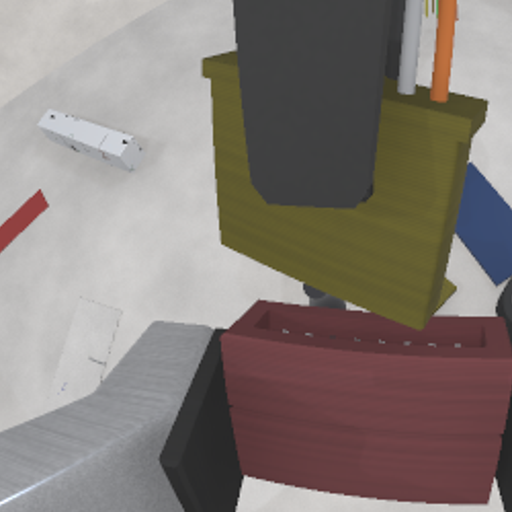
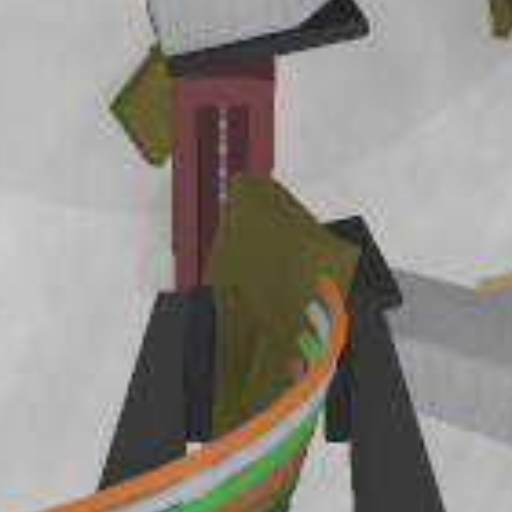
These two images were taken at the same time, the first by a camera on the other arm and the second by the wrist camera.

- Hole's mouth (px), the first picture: (369, 330)
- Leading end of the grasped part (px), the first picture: (322, 274)
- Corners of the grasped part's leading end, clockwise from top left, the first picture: (219, 244), (246, 225), (439, 302), (421, 333)
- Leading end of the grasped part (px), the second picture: (223, 286)
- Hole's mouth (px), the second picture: (222, 214)
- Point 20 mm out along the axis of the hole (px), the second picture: (216, 306)
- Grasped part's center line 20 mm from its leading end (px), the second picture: (280, 363)
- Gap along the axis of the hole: 7 mm
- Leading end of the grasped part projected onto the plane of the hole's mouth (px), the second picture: (224, 256)
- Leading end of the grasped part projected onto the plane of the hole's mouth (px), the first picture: (322, 327)

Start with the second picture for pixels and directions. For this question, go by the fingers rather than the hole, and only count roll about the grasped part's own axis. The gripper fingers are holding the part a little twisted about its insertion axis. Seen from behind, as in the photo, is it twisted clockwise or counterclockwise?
Clockwise

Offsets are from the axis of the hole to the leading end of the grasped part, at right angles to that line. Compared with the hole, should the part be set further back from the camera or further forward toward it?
Further forward

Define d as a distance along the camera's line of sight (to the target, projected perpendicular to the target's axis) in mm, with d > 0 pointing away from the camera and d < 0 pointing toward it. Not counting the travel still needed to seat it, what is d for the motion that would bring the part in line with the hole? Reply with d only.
-6

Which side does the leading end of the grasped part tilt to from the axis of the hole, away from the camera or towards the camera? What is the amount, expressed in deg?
Away, 8°

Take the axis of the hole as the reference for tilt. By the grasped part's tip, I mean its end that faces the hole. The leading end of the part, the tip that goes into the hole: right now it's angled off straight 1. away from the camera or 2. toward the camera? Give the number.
1

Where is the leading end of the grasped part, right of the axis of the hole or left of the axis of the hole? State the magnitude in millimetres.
Right, 1 mm

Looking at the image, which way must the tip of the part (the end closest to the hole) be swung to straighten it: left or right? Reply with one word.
right

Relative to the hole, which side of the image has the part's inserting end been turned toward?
Left

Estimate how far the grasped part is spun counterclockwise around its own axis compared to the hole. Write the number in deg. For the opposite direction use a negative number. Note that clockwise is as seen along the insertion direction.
-17

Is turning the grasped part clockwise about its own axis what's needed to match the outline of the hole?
No
